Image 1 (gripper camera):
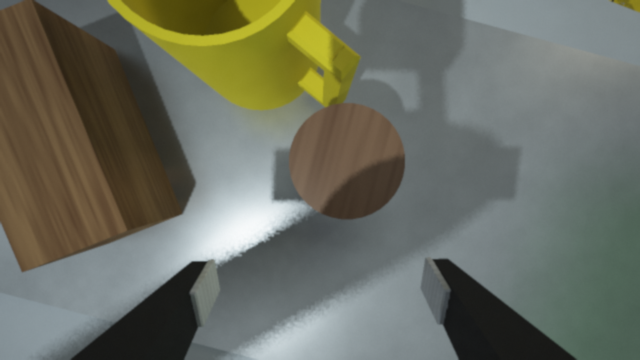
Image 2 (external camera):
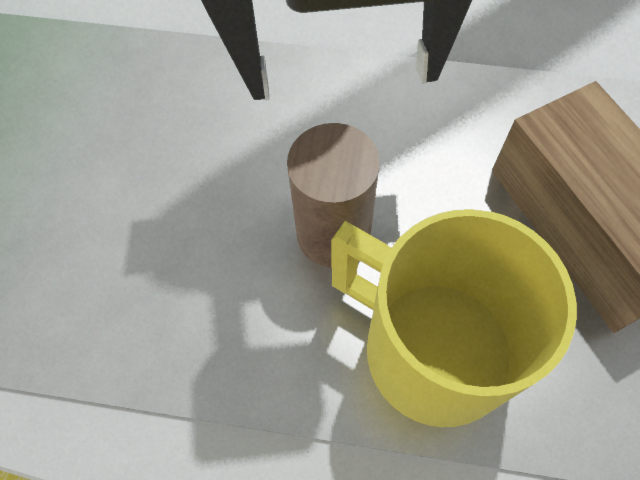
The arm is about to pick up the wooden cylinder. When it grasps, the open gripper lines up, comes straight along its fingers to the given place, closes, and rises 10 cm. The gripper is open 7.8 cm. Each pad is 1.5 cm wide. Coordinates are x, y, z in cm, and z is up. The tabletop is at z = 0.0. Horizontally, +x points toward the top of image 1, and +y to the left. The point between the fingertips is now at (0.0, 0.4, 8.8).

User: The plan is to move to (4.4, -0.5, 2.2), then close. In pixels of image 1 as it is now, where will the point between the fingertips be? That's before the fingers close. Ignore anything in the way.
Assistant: (334, 163)

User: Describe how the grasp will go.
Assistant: It's held firmly, and lifts cleanly.
